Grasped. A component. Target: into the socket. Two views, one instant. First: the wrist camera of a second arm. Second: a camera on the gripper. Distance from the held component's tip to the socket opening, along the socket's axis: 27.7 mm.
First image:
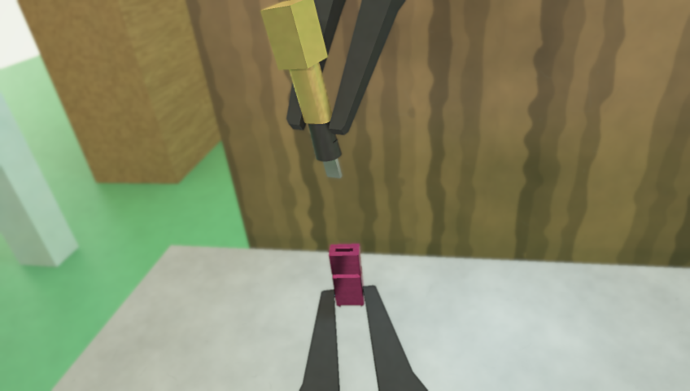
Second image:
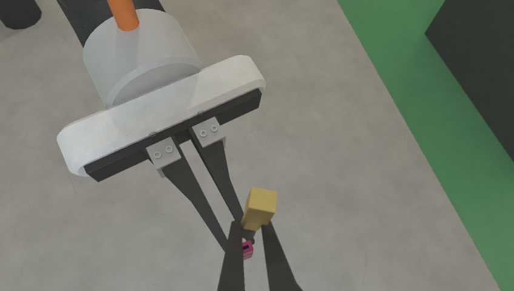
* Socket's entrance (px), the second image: [244, 247]
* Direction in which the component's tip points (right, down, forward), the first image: [0.23, 0.84, 0.49]
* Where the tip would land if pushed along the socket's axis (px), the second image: [243, 247]
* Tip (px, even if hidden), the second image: [244, 236]
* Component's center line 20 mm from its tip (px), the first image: [317, 114]
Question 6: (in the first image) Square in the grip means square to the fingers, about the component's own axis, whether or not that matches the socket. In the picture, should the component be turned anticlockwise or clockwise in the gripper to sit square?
anticlockwise
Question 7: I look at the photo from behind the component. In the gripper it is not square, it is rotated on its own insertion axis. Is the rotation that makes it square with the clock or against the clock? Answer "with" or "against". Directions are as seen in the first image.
against
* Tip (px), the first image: [334, 176]
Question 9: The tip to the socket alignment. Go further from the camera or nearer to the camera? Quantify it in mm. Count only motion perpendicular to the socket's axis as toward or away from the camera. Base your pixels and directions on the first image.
0 mm
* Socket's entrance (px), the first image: [344, 249]
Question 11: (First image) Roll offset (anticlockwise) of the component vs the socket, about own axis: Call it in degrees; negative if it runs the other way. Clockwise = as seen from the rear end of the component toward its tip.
-30
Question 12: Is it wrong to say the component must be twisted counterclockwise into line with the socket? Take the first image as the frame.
No
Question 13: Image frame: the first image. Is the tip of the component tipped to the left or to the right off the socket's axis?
Right
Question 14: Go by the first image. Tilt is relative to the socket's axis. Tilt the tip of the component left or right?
Left
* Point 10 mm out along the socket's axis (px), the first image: [340, 224]
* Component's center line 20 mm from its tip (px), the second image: [251, 223]
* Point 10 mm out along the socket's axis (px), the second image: [244, 244]
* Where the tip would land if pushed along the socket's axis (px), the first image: [344, 250]
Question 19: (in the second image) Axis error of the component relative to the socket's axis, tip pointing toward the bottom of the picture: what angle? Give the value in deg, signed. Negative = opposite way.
3
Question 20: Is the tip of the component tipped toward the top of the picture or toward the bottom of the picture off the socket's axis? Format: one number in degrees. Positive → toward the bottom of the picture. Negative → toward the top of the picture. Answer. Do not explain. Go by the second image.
3
